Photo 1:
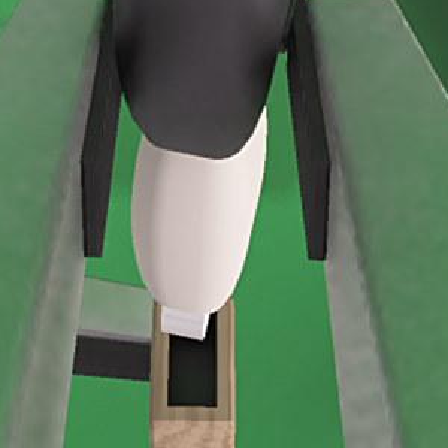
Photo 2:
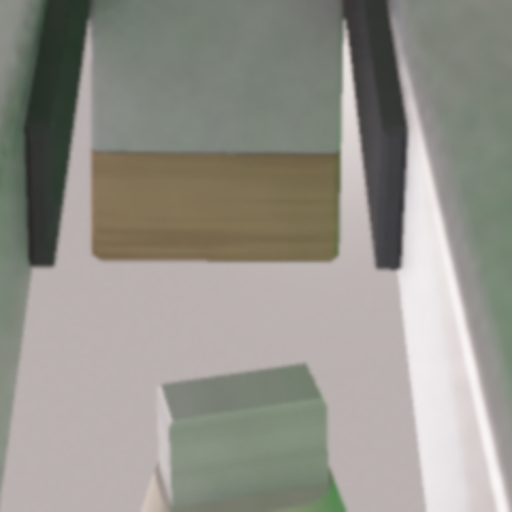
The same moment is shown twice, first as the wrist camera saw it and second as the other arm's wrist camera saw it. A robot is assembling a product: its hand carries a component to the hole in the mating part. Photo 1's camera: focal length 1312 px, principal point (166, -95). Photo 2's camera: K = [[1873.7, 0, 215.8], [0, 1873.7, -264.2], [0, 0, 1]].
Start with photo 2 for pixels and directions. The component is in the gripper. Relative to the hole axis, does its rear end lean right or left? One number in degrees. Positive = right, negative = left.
2
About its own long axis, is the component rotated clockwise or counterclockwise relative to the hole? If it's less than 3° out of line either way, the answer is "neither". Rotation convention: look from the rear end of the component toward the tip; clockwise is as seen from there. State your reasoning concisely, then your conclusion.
Across its tip, its midline runs from (165, 401) to (314, 379)
Matched to the hole, that would run from (164, 393) to (316, 388)
So it's rolled about 12° clockwise
Final answer: clockwise
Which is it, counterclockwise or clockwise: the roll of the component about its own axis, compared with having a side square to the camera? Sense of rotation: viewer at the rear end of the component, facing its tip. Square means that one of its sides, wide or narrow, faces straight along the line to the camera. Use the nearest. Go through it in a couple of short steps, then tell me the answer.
Across its tip, its midline runs from (165, 401) to (314, 379)
Square to the camera, that would run from (164, 393) to (316, 388)
So it's rolled about 11° clockwise
Final answer: clockwise
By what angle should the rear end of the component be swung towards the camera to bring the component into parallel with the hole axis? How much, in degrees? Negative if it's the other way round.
2
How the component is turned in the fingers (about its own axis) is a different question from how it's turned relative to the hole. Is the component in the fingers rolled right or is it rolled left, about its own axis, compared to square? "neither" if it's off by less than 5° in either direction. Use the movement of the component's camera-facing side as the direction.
right
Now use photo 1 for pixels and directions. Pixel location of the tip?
(192, 294)
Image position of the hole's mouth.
(192, 357)
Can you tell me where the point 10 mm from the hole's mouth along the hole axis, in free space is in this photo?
(192, 309)
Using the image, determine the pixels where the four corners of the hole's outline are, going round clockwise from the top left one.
(169, 309), (217, 310), (217, 407), (166, 406)
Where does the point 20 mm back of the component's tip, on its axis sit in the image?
(200, 173)
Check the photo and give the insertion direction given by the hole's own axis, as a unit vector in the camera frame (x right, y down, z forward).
[0.02, 0.70, 0.71]
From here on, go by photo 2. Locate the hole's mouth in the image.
(215, 231)
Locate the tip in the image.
(240, 390)
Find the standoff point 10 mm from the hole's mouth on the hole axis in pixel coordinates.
(214, 388)
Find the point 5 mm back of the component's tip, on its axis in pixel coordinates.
(243, 465)
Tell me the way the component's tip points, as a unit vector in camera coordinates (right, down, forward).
[-0.03, -0.97, -0.22]
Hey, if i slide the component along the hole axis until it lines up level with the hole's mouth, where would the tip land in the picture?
(242, 231)
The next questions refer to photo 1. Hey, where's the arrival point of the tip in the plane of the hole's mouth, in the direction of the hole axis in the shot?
(192, 342)
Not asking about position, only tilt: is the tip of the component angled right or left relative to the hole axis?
left
